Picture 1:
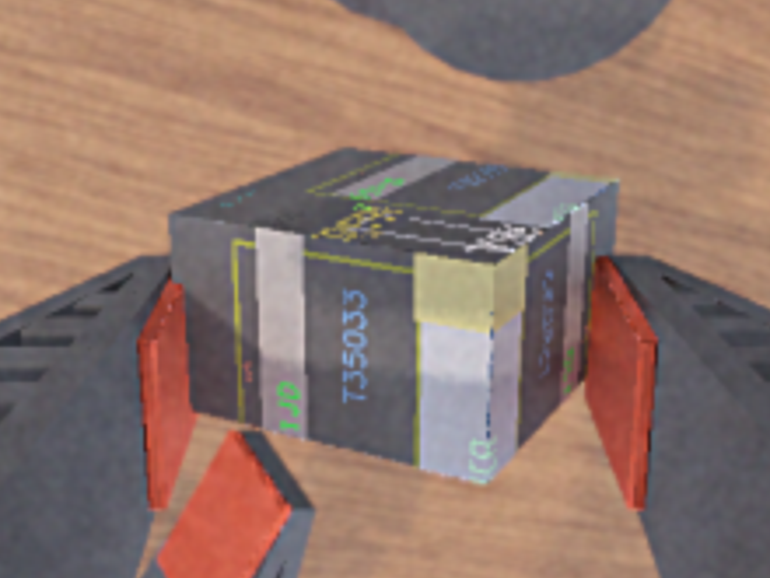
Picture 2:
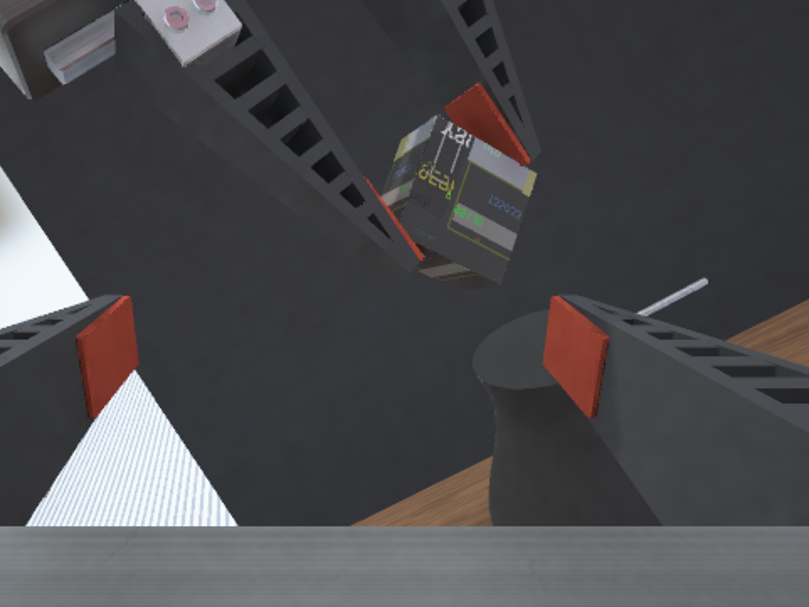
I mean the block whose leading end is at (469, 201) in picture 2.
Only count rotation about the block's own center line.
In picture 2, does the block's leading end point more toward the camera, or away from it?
Toward

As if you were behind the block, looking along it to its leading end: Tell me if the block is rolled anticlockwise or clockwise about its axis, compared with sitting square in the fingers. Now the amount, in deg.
28 degrees clockwise

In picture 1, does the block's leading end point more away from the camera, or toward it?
Away

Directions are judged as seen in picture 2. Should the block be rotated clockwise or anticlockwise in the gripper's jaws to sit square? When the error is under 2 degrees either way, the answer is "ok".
Clockwise

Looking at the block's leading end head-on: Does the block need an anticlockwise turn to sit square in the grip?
No
